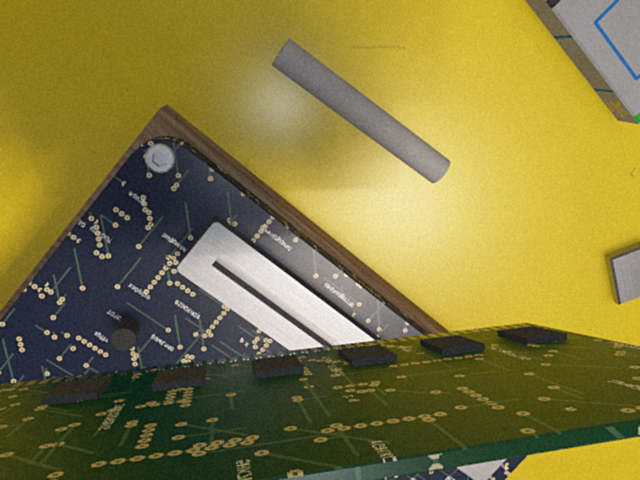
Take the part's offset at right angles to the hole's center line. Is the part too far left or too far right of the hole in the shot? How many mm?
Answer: Left, 14 mm
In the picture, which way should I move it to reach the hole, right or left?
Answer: right
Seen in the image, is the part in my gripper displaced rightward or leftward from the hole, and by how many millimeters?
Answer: Leftward, 14 mm
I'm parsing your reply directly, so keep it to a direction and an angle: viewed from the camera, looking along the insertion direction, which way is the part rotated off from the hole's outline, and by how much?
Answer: counterclockwise 43°
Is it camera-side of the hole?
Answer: Yes.
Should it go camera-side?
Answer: No.
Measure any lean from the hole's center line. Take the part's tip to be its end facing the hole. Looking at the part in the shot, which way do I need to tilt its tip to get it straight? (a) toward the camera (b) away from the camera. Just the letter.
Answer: a
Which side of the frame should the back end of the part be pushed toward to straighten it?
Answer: Left
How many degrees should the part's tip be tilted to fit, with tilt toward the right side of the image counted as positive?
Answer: 7°
